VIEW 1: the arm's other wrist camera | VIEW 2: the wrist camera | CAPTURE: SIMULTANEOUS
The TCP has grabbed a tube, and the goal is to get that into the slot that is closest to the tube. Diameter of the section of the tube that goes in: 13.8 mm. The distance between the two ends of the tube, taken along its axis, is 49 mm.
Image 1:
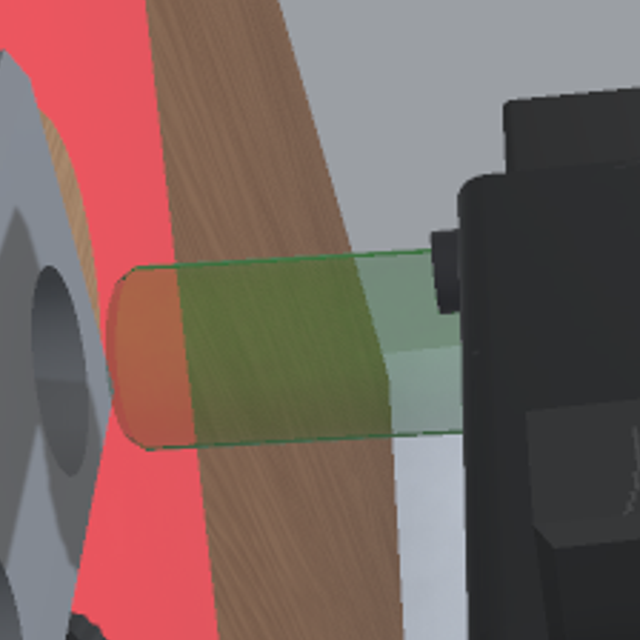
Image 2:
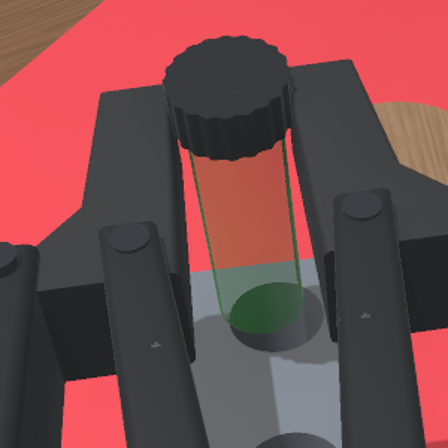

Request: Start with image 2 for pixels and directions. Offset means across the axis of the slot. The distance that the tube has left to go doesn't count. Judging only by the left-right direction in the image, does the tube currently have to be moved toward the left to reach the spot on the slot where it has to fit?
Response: No
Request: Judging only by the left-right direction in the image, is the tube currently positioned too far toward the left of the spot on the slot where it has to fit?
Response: Yes
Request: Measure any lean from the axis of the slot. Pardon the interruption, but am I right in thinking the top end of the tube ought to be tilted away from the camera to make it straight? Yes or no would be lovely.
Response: Yes
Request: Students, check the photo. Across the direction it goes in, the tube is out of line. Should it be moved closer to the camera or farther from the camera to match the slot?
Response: Farther
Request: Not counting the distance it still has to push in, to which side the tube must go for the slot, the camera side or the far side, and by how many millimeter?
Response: To the far side, 2.4 mm.
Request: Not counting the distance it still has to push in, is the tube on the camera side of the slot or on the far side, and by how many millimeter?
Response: On the camera side, 2.4 mm.
